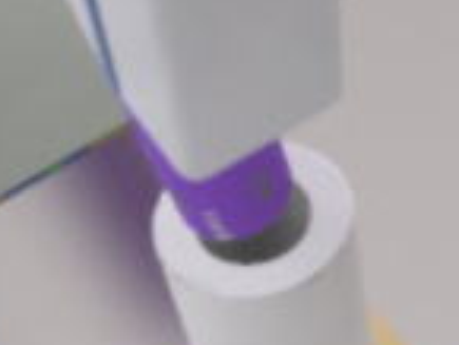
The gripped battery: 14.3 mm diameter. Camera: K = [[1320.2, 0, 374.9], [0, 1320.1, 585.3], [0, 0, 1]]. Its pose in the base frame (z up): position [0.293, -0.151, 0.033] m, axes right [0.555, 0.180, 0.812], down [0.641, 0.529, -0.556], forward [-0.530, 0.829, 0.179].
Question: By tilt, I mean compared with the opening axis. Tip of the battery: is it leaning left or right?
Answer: Right.

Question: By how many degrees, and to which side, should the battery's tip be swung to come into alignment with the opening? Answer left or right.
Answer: 6 degrees, left

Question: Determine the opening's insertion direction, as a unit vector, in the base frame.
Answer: [-0.17, 0.99, 0.00]

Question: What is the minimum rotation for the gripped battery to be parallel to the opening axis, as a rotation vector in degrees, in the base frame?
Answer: [-7, -1, -1]

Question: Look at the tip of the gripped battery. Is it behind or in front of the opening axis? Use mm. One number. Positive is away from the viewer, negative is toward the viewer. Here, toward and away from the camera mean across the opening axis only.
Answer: -0.5

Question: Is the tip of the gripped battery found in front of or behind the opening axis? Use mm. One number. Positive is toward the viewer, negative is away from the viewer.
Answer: 0.5

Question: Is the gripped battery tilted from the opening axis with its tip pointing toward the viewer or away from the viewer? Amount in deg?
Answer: Away, 4°

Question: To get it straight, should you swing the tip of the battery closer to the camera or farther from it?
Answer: closer
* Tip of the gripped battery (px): [234, 190]
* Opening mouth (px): [252, 216]
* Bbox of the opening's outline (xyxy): [193, 170, 312, 265]
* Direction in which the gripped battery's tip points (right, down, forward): [0.17, 0.33, 0.93]
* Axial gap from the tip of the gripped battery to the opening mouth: 5.8 mm
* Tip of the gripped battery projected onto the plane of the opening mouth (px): [243, 222]
